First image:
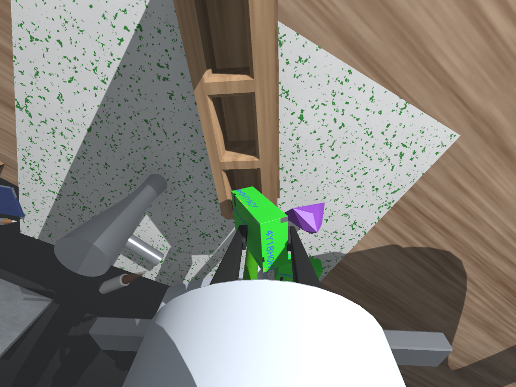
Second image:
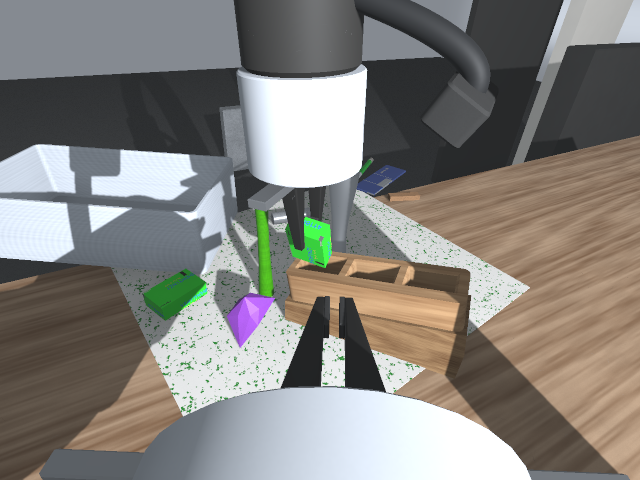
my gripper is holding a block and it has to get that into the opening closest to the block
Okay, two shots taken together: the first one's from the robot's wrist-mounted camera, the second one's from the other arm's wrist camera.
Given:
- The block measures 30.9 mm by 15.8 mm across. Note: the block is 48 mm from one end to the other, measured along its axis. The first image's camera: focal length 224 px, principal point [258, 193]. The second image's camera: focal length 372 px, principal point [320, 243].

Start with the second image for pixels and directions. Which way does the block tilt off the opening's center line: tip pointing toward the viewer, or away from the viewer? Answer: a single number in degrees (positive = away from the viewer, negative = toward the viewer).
30
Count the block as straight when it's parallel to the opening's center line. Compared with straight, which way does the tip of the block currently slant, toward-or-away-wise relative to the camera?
Away from the camera
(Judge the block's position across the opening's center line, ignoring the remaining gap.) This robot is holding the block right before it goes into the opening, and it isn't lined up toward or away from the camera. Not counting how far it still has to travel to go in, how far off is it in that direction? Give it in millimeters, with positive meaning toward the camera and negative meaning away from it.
-4 mm
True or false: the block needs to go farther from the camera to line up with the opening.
False
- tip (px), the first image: [243, 208]
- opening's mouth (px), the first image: [243, 193]
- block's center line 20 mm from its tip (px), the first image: [254, 221]
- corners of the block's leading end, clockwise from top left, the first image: [231, 191], [252, 186], [255, 224], [235, 230]
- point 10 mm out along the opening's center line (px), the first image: [242, 202]
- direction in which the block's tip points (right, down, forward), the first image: [-0.40, -0.35, 0.85]
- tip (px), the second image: [312, 254]
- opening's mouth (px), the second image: [321, 262]
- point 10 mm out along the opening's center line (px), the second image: [320, 253]
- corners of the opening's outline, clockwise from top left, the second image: [307, 253], [345, 258], [336, 273], [297, 267]
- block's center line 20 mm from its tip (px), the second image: [310, 244]
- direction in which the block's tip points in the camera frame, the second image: [0.06, 0.47, 0.88]
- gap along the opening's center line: 7 mm
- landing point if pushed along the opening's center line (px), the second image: [313, 261]
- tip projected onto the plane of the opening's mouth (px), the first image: [244, 201]
